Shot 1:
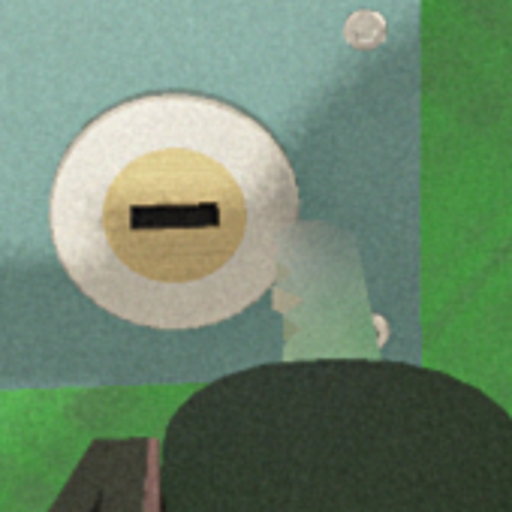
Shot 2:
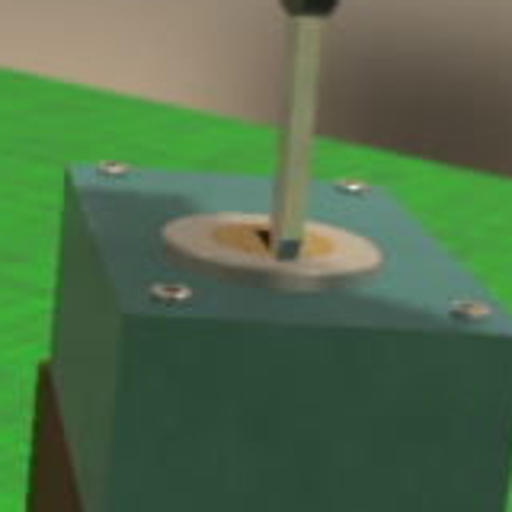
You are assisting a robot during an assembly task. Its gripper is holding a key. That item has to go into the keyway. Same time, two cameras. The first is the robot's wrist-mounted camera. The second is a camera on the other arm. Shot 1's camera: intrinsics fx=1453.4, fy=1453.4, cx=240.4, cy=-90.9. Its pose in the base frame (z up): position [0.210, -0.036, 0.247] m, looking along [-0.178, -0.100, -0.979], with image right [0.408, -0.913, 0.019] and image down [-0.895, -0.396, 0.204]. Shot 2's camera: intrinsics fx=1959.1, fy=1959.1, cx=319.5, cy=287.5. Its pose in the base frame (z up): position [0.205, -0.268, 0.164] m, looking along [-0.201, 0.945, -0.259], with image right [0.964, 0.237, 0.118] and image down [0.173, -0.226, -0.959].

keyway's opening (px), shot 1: (174, 216)
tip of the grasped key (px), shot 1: (308, 231)
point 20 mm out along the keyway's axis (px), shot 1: (168, 311)
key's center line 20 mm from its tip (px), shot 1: (324, 337)
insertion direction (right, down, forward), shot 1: [-0.02, -0.20, 0.98]
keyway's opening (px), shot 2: (272, 240)
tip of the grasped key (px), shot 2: (283, 257)
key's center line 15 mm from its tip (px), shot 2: (294, 119)
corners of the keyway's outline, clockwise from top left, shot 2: (253, 229), (276, 231), (291, 251), (267, 249)
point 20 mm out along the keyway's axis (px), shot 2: (292, 66)
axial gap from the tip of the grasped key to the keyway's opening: 1.5 mm
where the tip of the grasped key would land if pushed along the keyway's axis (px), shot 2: (281, 271)
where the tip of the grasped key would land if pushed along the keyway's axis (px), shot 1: (307, 224)
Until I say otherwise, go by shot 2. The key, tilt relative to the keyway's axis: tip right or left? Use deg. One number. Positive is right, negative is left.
2
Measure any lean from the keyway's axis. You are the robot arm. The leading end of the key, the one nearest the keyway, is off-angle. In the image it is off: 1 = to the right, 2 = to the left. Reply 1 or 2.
1
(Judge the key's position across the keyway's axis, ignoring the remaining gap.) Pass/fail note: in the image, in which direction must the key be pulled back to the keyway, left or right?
Left
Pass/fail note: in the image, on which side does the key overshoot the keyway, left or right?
Right
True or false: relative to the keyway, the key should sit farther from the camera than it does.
True
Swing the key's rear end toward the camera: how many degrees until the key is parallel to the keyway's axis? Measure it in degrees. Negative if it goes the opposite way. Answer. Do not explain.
-1
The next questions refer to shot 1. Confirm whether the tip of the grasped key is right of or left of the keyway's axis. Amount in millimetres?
right, 13.3 mm
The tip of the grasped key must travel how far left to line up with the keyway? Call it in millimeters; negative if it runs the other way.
13.3
